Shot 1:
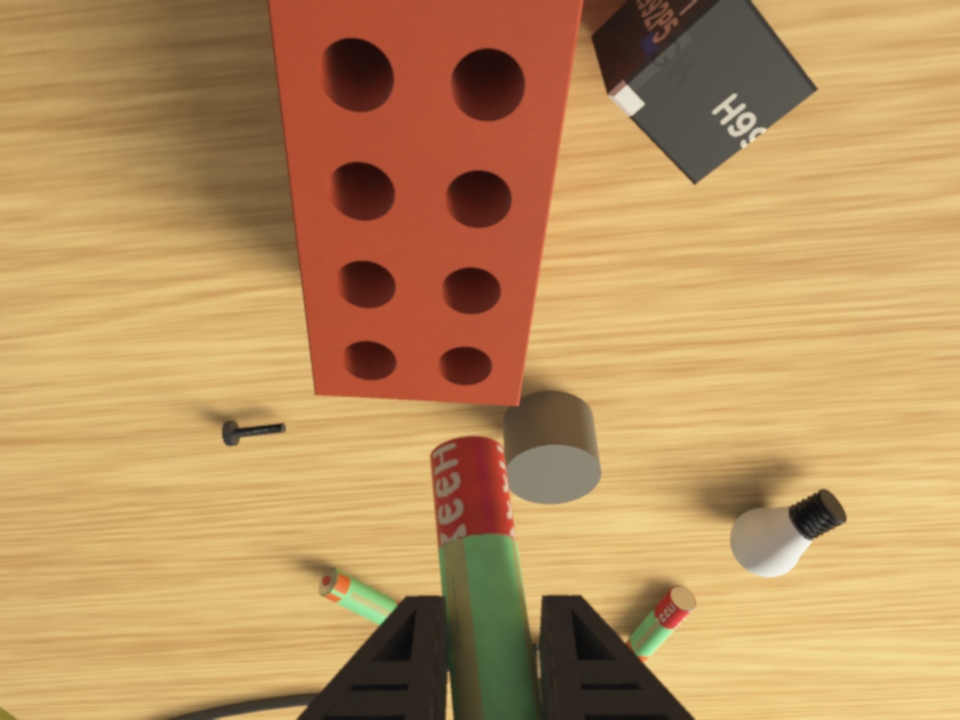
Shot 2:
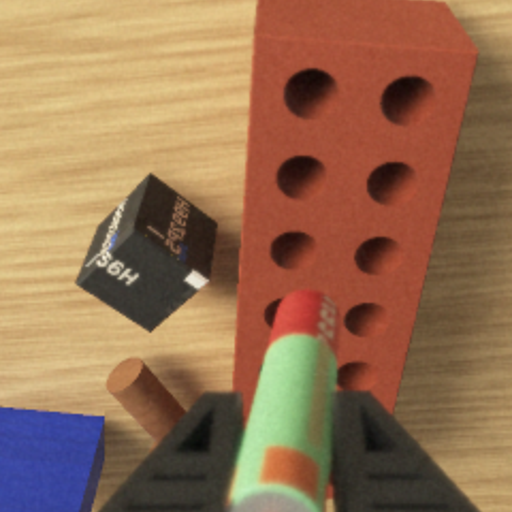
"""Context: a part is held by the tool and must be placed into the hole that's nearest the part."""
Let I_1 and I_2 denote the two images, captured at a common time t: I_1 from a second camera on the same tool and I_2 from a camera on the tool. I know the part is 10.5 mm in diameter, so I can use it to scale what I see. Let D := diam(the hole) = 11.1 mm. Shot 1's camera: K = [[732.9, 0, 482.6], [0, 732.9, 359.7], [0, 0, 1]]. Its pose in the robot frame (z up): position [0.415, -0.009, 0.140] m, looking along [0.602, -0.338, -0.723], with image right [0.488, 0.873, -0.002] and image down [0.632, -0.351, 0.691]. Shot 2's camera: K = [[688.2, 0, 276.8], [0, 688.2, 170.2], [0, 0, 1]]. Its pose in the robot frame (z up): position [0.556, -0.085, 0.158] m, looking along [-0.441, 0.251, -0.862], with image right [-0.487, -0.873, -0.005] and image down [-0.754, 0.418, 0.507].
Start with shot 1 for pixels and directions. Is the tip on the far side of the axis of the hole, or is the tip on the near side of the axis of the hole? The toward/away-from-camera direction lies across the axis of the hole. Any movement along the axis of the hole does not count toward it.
near side
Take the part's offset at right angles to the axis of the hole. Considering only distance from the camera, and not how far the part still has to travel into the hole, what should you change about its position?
Move it farther from the camera
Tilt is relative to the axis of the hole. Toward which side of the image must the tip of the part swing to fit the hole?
Right
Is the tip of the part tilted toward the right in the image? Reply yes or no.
no
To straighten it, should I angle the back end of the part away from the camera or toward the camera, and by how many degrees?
Toward the camera, 13.0 degrees
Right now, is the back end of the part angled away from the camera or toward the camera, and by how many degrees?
Away from the camera, 13.0 degrees
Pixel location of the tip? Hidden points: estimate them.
(466, 451)
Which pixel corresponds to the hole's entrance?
(471, 291)
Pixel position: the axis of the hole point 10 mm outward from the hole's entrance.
(470, 327)
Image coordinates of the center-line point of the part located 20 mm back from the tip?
(482, 591)
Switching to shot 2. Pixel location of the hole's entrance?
(302, 178)
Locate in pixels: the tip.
(308, 317)
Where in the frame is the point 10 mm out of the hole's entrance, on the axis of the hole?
(303, 203)
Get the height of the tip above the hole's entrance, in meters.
0.0399
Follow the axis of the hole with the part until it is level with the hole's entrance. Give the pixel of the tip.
(302, 188)
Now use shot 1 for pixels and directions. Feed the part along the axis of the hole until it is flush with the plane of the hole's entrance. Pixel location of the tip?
(470, 280)
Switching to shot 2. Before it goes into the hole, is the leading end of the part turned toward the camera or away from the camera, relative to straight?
away
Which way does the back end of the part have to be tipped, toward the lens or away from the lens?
Away from the lens
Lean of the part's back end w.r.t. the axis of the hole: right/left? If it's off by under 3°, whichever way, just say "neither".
left
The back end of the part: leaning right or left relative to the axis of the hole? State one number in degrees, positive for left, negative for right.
6.2
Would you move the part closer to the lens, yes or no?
Yes
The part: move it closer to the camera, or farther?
Closer
